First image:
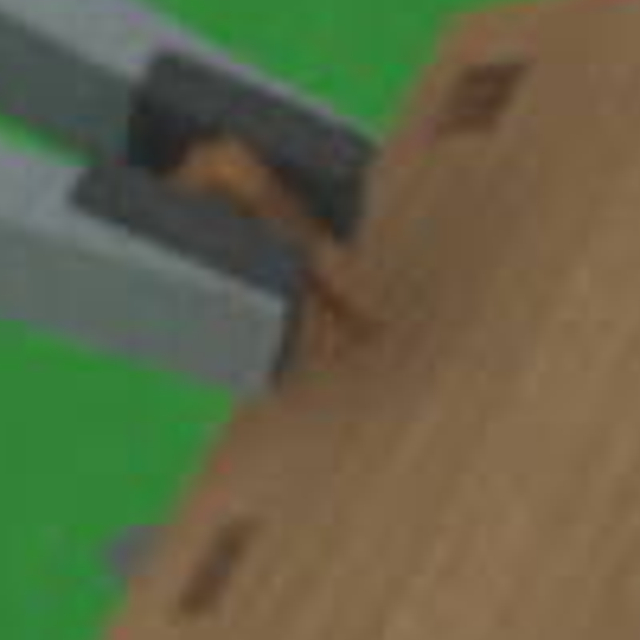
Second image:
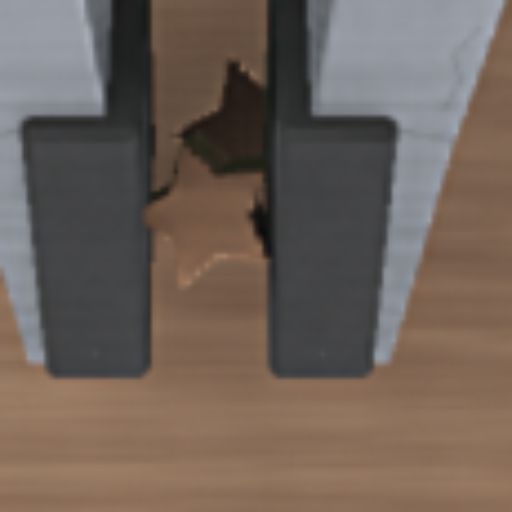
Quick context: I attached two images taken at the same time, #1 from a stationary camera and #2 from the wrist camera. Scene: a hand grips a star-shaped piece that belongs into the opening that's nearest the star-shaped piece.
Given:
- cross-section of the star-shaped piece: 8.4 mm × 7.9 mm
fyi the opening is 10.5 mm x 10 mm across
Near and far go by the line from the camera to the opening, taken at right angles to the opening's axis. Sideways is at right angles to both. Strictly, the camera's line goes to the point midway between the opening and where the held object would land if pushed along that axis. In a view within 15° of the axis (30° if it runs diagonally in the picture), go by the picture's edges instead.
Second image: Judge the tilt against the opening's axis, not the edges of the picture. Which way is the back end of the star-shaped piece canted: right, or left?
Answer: It's canted left.

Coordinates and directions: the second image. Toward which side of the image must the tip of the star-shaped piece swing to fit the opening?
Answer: Left

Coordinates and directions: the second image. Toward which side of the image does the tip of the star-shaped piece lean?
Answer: Right

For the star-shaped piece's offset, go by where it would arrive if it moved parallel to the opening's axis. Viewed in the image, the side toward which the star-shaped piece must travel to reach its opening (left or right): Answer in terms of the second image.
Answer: Right

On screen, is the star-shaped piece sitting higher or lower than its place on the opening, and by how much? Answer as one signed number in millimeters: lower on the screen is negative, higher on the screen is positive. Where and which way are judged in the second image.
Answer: -4 mm

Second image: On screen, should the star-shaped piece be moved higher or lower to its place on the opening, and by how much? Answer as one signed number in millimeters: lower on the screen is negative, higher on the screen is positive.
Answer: +4 mm
